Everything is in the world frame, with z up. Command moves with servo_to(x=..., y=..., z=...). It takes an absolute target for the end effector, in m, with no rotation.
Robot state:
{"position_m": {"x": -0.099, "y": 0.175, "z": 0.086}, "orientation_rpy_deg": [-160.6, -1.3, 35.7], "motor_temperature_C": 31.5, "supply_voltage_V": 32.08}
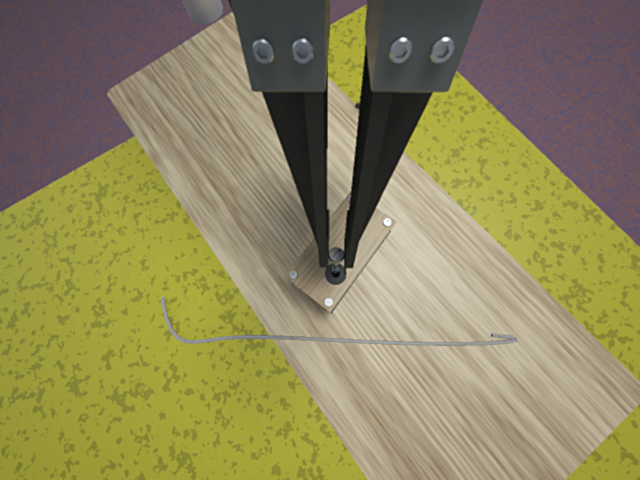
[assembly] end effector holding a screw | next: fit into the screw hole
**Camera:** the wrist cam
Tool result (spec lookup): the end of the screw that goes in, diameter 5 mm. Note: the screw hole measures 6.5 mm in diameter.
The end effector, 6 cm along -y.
servo_to(x=-0.099, y=0.115, z=0.086)
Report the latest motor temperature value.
31.5 C
